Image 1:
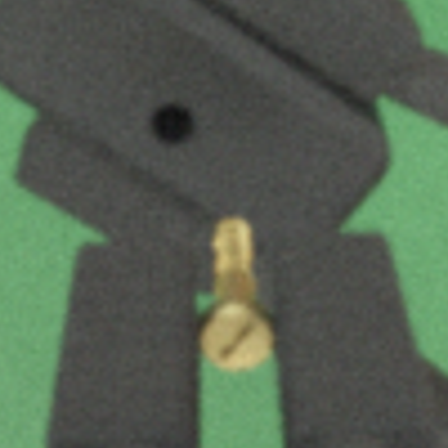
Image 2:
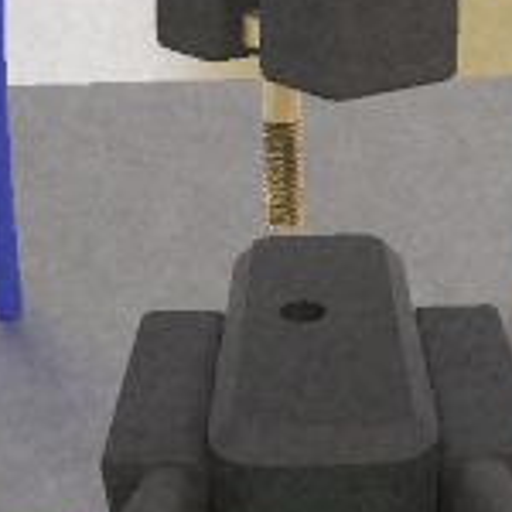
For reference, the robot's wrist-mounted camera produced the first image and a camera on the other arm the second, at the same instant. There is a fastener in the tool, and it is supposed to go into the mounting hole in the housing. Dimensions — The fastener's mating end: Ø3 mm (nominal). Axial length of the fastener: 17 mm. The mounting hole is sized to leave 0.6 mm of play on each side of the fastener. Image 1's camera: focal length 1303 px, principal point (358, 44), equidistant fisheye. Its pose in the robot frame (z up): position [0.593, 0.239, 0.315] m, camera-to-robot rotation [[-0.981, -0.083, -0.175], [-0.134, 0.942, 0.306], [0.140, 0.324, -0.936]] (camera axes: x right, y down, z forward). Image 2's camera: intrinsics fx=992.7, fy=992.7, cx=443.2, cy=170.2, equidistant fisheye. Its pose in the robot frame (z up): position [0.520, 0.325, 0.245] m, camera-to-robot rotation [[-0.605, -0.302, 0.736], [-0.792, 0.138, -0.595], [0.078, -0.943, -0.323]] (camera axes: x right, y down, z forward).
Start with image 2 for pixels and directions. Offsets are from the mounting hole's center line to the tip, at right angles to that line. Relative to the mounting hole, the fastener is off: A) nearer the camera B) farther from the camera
A
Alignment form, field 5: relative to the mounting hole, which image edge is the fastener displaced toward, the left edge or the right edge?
Left edge
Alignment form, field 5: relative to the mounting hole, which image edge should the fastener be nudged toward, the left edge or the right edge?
Right edge
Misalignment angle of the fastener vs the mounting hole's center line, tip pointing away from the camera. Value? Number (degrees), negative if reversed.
0.0
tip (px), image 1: (231, 233)
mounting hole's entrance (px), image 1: (172, 124)
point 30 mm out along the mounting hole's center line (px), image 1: (164, 299)
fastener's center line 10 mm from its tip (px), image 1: (234, 295)
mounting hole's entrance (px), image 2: (302, 311)
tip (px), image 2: (284, 223)
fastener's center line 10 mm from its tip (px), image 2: (281, 99)
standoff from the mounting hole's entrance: 11 mm
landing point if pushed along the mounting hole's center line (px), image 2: (289, 351)
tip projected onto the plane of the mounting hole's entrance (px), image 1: (229, 173)
